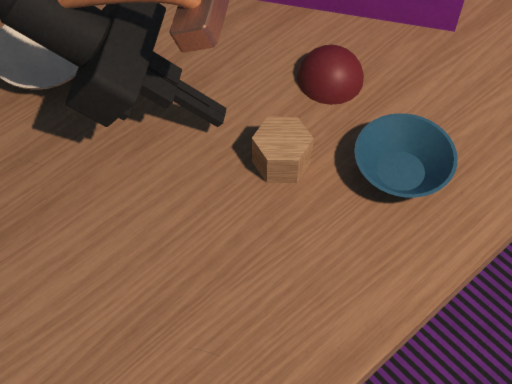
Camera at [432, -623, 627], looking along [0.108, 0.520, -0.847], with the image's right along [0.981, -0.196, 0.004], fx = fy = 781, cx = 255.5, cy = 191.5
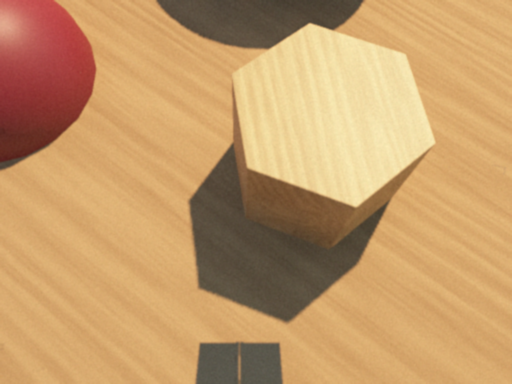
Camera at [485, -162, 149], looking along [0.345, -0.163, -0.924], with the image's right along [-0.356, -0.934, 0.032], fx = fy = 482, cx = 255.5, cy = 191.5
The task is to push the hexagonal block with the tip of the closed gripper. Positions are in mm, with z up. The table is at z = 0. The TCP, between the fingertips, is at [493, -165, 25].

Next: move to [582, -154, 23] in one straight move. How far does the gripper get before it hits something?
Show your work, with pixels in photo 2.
Path of the gripper's tip: [239, 354] to [107, 83]
Height above the table: 25 mm to 23 mm
Nothing is in the way.
Answer: All the way

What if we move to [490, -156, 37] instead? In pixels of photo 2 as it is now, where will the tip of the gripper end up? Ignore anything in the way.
[204, 376]

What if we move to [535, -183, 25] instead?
[247, 182]

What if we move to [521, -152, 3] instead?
[166, 282]
